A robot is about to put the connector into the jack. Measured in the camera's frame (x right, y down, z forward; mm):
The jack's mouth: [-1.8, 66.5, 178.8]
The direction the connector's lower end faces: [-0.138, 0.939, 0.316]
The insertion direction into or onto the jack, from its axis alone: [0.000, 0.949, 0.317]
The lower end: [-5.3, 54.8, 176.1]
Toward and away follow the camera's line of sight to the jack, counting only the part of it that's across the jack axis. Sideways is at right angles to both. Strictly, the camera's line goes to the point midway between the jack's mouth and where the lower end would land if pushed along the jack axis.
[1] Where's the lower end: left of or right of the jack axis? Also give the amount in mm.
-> left, 3.4 mm

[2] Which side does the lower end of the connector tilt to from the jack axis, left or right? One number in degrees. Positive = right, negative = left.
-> -8.0

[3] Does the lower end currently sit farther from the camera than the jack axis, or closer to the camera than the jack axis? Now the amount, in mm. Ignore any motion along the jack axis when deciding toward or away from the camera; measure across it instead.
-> farther, 1.3 mm

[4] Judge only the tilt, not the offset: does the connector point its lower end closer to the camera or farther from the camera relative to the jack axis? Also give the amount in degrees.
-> farther, 0.3 degrees
